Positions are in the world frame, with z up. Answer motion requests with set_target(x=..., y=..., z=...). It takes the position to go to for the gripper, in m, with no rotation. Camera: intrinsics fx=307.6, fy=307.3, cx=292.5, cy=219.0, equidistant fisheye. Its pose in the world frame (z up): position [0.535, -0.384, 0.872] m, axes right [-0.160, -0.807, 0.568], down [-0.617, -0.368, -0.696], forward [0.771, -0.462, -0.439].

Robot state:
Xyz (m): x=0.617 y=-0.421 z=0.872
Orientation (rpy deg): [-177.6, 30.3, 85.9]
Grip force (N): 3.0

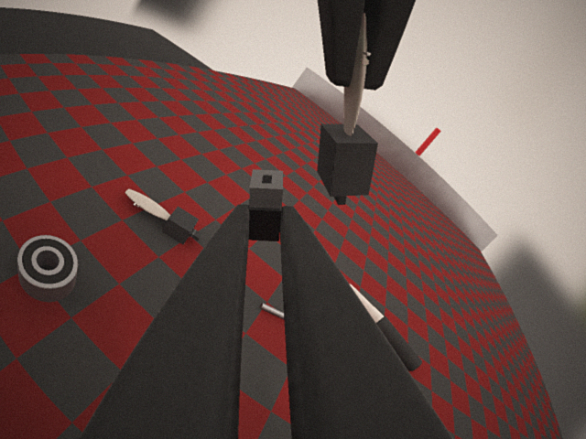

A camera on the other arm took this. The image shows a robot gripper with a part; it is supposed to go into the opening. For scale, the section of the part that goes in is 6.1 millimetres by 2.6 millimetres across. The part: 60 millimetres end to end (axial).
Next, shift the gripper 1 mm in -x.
set_target(x=0.616, y=-0.421, z=0.872)
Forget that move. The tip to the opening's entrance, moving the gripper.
set_target(x=0.634, y=-0.402, z=0.860)
